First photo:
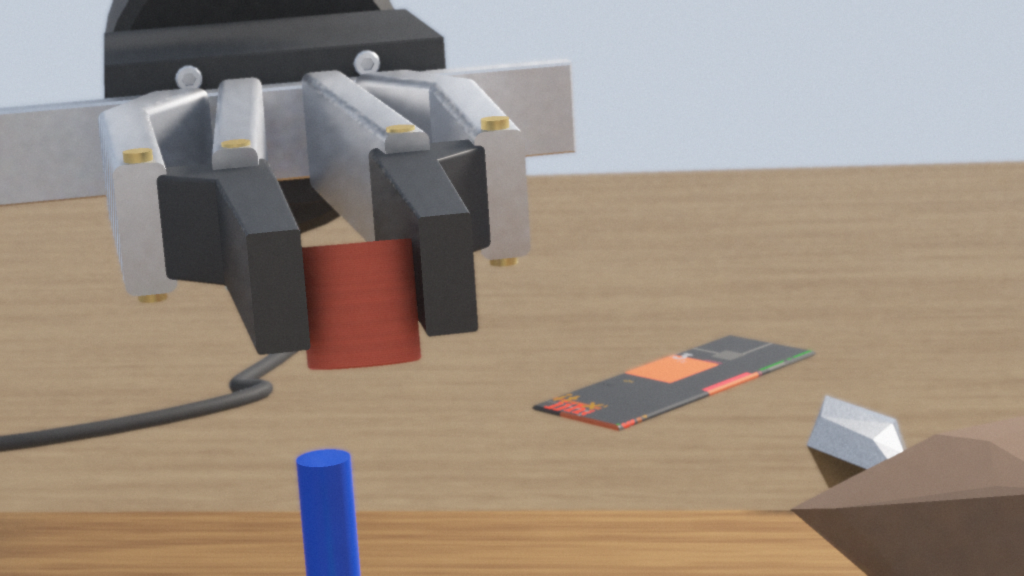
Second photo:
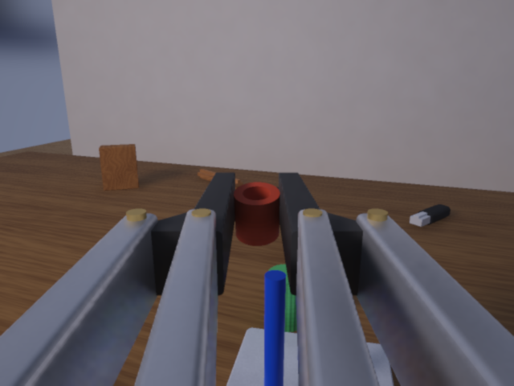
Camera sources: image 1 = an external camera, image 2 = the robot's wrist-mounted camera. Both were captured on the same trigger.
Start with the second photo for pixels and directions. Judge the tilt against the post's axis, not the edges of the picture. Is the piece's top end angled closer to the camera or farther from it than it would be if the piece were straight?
It's angled closer to the camera.

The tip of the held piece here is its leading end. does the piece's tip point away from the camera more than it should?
yes

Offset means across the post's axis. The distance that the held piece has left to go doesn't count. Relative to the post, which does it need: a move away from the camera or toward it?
toward

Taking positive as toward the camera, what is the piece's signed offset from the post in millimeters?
-4.4 mm

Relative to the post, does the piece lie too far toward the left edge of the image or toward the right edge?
It lies too far toward the left edge.

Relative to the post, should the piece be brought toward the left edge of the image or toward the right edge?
It should be brought toward the right edge.

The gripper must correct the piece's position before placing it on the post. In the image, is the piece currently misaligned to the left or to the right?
To the left
